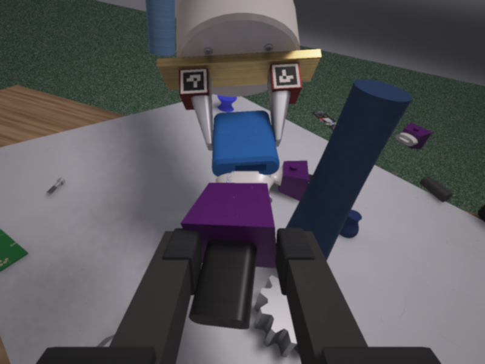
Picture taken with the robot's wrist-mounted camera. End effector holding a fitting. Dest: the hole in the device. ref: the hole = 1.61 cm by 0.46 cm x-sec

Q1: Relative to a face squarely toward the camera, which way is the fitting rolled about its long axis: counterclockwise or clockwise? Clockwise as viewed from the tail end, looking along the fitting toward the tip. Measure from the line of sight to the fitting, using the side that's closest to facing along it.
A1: Counterclockwise
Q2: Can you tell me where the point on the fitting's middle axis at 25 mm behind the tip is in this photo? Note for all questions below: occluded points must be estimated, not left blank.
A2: (238, 212)
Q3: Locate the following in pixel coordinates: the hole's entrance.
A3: (250, 168)
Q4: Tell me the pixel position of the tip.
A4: (245, 173)
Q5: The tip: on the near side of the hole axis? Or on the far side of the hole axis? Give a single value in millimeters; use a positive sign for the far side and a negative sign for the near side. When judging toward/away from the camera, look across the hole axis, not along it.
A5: 0.0
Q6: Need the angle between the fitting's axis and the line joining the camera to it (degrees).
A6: 44
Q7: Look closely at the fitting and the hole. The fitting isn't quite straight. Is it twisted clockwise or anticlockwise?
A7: anticlockwise
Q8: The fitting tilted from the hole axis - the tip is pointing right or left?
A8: Right
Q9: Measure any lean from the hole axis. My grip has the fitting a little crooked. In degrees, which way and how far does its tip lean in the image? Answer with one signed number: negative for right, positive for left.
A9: -11°
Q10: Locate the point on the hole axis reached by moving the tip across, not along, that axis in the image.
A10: (251, 172)
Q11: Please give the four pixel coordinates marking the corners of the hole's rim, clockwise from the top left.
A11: (235, 165), (266, 163), (266, 170), (235, 172)
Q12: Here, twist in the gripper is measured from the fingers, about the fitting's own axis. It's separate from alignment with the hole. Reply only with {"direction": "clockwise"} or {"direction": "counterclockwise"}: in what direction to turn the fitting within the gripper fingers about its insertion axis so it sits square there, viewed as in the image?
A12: {"direction": "clockwise"}
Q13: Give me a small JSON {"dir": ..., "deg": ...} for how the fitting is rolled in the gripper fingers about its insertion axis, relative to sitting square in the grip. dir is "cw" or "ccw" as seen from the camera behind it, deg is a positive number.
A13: {"dir": "ccw", "deg": 8}
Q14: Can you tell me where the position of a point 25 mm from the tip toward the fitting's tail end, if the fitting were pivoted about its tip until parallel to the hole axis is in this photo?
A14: (248, 212)
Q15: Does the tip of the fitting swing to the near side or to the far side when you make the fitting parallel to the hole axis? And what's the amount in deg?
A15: 1° to the near side
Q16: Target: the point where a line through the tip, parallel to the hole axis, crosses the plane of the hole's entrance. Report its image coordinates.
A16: (245, 168)
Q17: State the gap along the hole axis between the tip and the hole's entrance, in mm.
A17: 3.4
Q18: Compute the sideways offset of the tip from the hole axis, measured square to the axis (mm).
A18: 2.9
